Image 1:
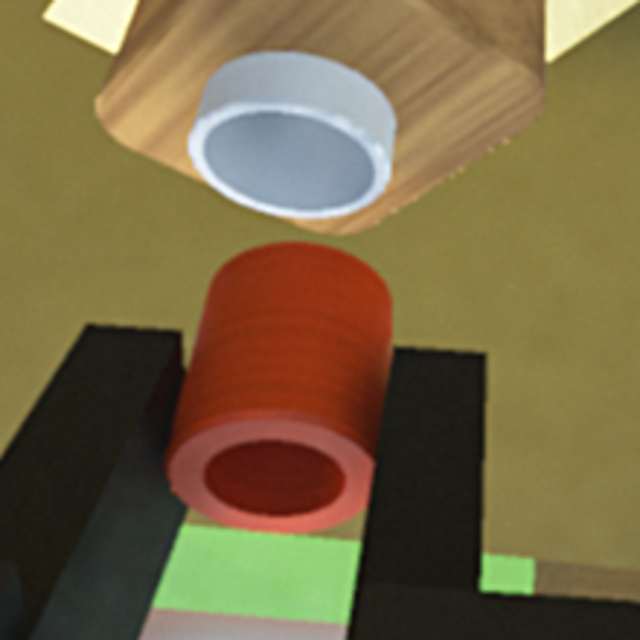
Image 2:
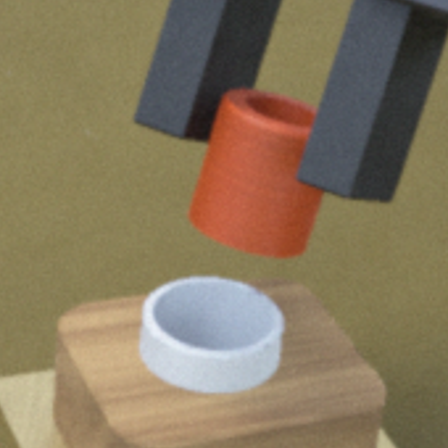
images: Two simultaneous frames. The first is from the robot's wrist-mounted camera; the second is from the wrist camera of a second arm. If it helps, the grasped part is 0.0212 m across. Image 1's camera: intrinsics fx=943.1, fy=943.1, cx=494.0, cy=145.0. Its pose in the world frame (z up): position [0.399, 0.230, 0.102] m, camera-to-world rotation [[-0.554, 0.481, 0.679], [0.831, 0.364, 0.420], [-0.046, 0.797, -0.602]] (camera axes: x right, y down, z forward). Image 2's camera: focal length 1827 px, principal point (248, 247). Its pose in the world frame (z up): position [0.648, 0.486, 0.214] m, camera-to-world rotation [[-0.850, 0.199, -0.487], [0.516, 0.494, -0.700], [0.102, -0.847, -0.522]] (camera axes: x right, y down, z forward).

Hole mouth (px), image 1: (289, 165)
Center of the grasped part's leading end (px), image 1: (301, 306)
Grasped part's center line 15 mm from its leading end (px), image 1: (284, 417)
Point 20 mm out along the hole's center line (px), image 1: (259, 306)
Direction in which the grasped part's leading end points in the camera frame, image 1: [-0.04, -0.63, 0.78]
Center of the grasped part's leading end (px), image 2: (247, 230)
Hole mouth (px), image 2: (213, 315)
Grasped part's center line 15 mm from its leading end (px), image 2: (272, 150)
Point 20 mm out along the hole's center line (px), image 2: (224, 219)
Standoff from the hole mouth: 19.6 mm
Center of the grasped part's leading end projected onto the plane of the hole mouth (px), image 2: (236, 324)
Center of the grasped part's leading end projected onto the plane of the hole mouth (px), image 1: (327, 168)
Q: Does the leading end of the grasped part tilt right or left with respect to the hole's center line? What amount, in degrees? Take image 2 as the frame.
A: 10° left
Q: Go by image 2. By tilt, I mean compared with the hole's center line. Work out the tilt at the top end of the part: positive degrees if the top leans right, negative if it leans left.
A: +10°
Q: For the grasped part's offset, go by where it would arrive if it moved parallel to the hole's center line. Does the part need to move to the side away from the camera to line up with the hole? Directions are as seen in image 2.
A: Yes
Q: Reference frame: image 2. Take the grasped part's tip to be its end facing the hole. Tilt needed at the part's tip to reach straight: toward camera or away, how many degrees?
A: Away, 11°
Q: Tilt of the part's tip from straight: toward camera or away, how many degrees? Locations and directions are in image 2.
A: Toward, 11°
